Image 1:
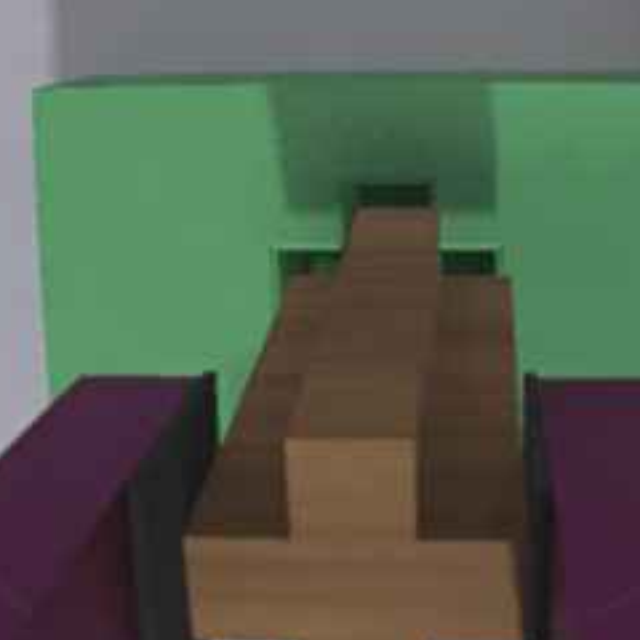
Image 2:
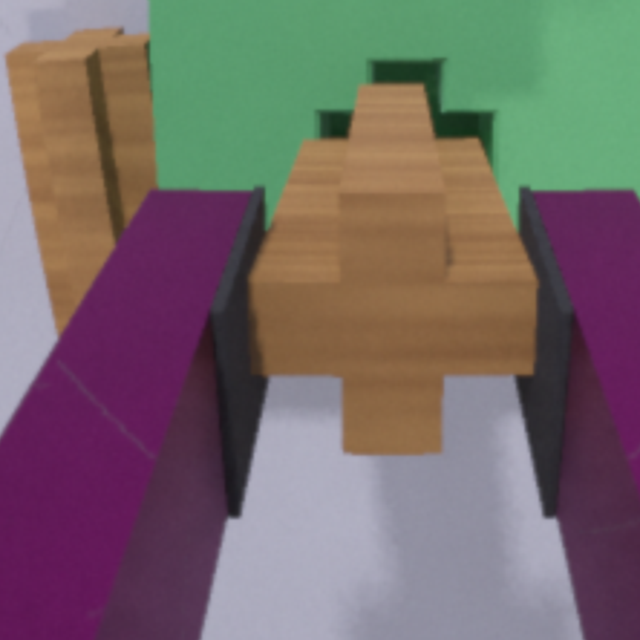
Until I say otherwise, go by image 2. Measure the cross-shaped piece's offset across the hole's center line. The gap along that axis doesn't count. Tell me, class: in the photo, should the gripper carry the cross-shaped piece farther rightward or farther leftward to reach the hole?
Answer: It should carry it farther rightward.
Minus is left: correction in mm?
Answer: 2.8 mm
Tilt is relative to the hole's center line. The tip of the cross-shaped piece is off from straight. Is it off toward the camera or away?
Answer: away
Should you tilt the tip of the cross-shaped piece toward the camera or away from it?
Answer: toward
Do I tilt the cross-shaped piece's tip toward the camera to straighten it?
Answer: Yes.
